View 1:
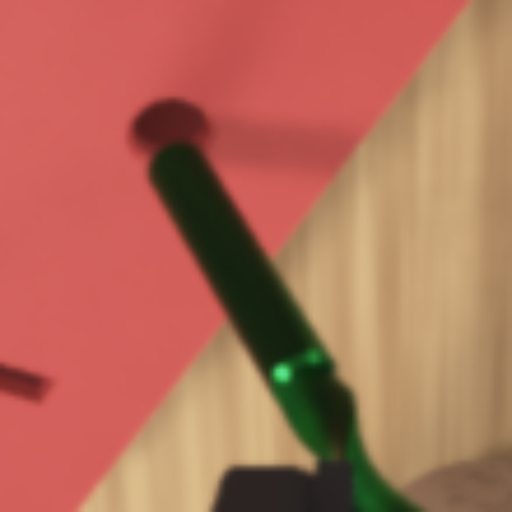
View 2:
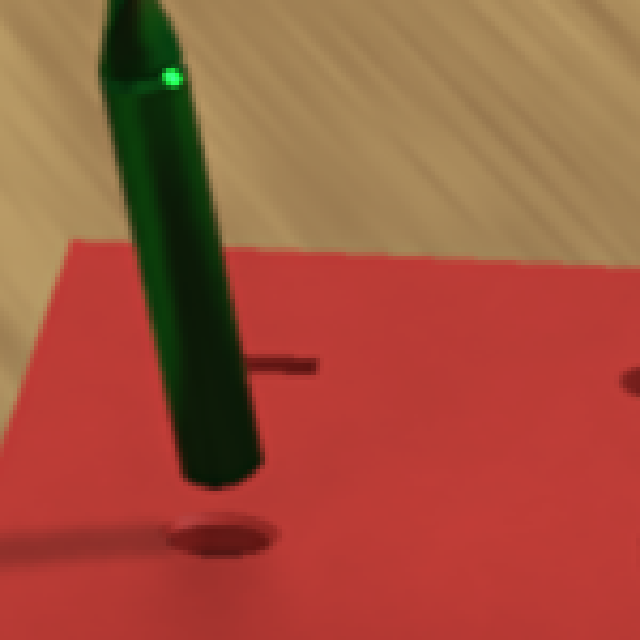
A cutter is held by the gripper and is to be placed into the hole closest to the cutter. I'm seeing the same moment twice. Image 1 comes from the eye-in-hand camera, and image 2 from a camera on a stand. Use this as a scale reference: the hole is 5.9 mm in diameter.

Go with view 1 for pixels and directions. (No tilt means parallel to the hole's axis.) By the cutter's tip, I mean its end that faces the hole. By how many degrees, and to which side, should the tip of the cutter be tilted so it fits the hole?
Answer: 14° to the right
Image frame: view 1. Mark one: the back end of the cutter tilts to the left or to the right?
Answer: right
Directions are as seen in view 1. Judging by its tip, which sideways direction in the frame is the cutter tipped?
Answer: Left
